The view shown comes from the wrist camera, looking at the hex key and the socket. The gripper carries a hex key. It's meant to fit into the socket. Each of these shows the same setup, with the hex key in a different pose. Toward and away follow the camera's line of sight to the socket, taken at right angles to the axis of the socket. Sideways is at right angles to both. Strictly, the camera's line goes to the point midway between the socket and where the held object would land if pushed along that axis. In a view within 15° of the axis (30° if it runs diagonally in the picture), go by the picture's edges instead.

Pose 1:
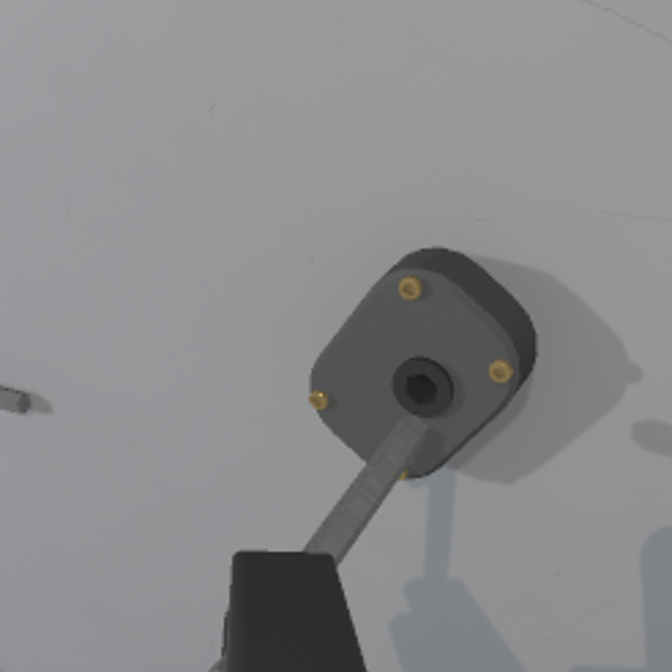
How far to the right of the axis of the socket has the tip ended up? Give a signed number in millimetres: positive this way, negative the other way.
+3.5
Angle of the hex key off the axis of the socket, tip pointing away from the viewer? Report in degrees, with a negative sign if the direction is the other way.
+4
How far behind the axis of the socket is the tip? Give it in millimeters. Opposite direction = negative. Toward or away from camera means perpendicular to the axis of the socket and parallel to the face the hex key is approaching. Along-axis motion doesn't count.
+0.8

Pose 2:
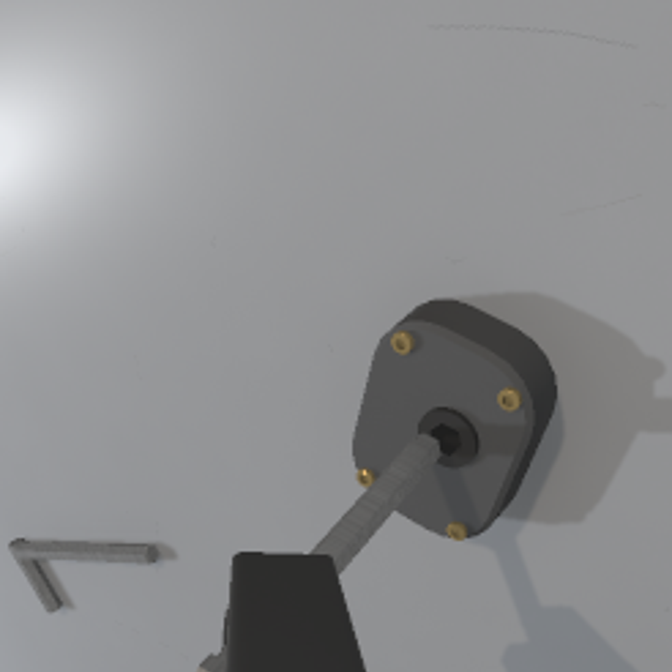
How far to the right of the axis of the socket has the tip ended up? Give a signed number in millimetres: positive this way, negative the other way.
-1.5
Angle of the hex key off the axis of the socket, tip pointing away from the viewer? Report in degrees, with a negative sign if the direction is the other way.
+8
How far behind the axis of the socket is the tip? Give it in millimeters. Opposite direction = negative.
+2.4

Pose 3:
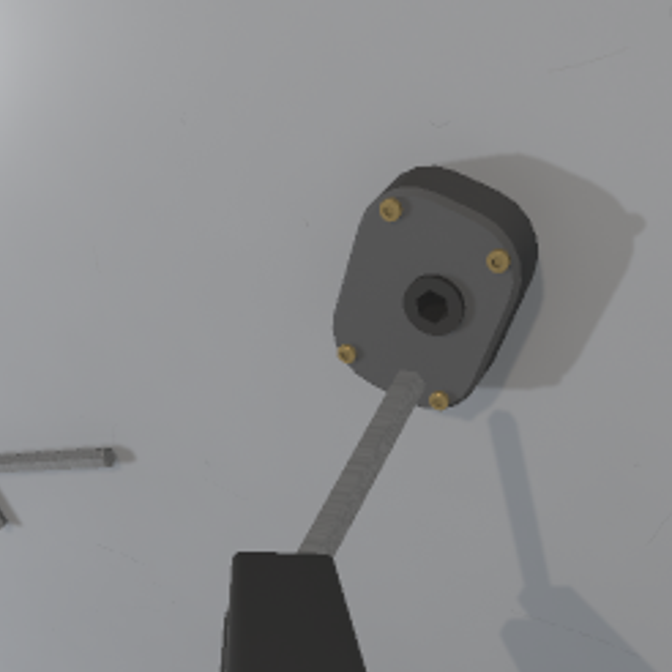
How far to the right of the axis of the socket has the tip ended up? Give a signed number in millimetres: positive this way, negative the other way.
+5.1
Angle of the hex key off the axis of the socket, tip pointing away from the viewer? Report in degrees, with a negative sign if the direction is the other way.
-3

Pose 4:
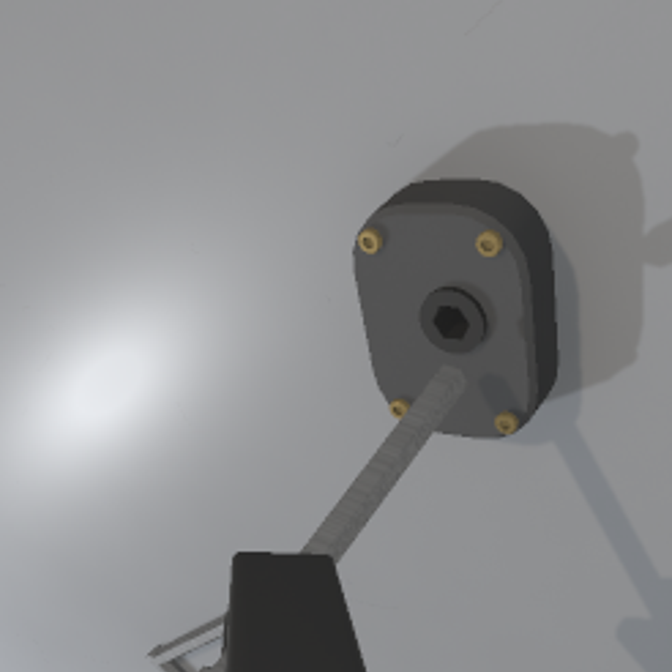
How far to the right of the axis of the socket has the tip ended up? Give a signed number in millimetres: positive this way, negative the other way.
+6.2
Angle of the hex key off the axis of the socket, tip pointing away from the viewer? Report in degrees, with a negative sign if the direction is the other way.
-6
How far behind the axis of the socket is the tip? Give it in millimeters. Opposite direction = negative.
+3.1

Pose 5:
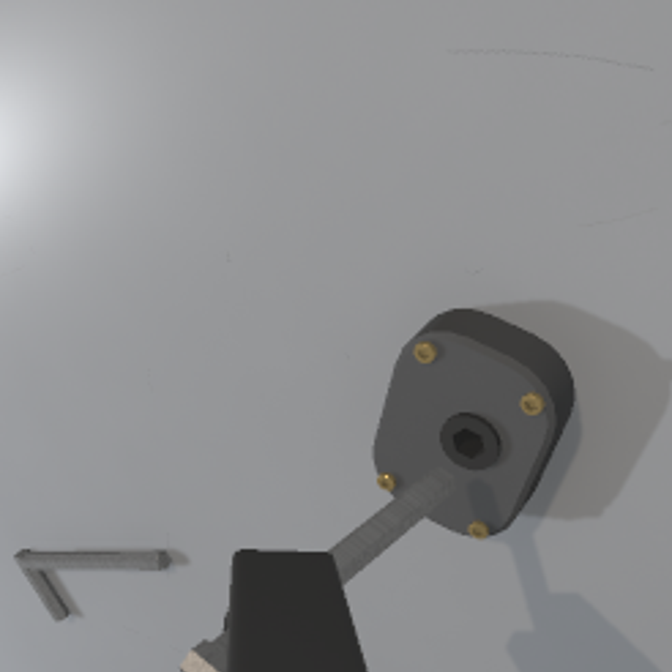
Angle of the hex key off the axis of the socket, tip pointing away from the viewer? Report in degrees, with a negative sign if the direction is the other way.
+10
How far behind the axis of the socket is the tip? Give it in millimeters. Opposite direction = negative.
+1.7

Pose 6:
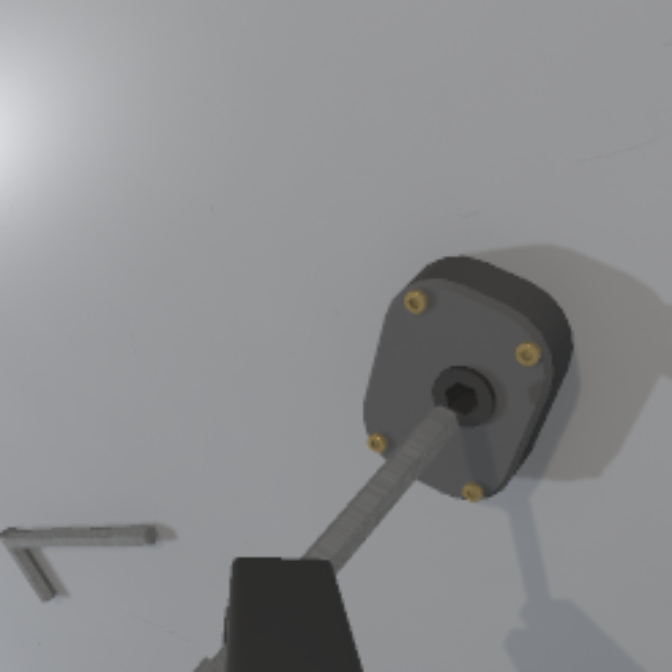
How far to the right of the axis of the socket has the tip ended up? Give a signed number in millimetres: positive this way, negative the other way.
0.0
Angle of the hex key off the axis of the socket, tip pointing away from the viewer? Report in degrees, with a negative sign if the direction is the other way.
0
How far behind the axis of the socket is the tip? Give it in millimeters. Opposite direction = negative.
0.0

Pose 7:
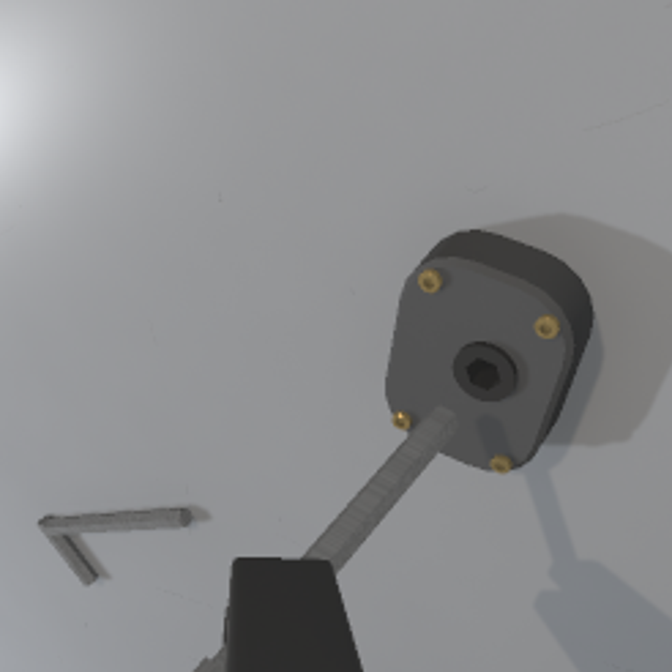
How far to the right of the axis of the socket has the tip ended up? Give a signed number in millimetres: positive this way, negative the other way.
-0.9
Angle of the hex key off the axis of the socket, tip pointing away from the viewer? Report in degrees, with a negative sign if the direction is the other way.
+4
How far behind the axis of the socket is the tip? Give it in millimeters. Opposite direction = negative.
+3.2

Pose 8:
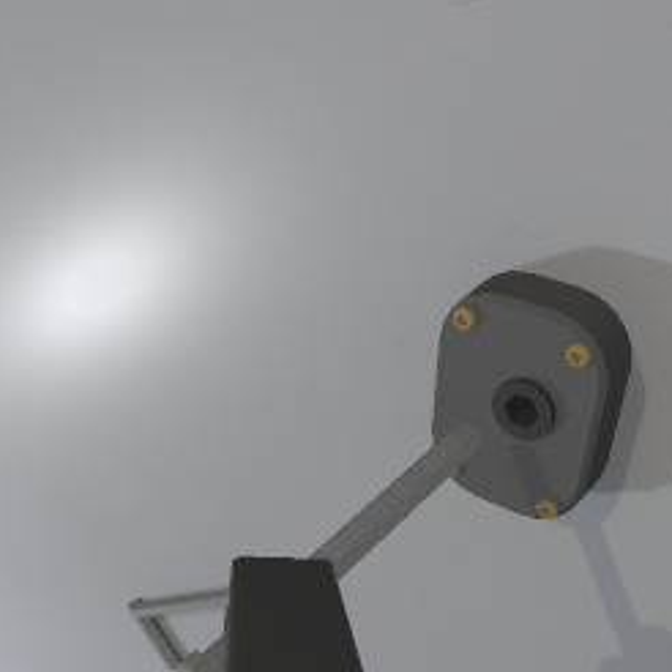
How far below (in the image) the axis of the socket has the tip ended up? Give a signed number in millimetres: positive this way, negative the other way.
-3.3
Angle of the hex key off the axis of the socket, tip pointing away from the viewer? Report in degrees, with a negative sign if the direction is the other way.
+1
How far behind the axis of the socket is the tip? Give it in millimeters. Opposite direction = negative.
+2.4
